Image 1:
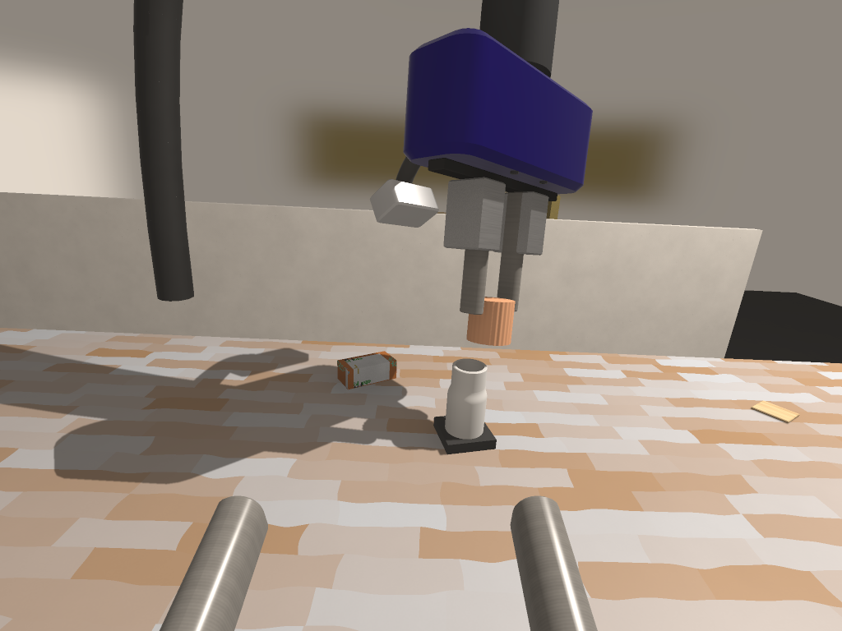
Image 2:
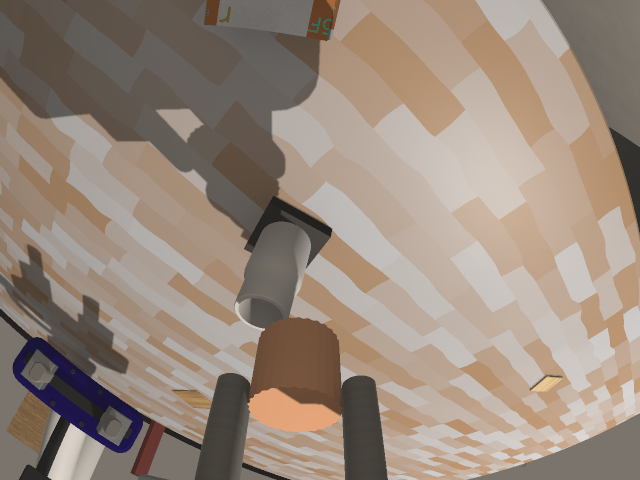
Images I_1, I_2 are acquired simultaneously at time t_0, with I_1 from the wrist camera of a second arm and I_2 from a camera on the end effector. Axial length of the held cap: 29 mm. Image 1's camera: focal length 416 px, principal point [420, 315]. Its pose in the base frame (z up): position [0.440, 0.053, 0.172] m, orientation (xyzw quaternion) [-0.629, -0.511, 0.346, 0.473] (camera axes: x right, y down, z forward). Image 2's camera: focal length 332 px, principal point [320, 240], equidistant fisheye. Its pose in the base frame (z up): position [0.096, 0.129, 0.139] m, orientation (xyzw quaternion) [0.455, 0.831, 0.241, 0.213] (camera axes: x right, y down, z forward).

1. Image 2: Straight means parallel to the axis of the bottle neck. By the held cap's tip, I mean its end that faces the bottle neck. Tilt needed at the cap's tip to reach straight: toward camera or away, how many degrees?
Toward, 8°
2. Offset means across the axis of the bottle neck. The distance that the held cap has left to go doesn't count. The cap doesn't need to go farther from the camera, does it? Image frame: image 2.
Yes, it does.
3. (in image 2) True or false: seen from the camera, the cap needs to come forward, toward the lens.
False
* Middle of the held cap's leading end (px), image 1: [488, 340]
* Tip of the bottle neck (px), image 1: [469, 365]
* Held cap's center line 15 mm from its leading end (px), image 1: [490, 319]
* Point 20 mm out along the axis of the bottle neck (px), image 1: [472, 337]
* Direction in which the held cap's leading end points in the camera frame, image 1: [-0.07, 0.99, 0.15]
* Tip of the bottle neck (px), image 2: [260, 314]
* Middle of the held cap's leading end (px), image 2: [298, 345]
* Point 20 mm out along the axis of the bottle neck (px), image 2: [247, 353]
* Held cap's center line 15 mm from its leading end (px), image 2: [296, 378]
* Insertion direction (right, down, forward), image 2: [0.13, -0.59, 0.79]
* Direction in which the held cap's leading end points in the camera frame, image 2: [0.00, -0.51, 0.86]
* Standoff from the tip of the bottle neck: 13.2 mm
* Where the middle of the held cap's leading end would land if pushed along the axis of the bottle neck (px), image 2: [304, 319]
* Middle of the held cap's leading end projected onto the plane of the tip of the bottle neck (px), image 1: [486, 358]
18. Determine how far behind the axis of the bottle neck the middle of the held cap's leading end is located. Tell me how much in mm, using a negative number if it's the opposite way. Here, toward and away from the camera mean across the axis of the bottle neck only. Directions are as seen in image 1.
15.0
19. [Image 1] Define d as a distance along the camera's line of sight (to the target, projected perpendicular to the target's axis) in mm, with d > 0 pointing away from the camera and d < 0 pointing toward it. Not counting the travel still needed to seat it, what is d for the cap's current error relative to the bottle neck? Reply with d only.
15.0
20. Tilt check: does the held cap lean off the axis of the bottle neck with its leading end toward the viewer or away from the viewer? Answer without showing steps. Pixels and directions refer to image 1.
Toward
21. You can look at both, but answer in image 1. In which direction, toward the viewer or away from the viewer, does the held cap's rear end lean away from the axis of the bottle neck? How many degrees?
10° away
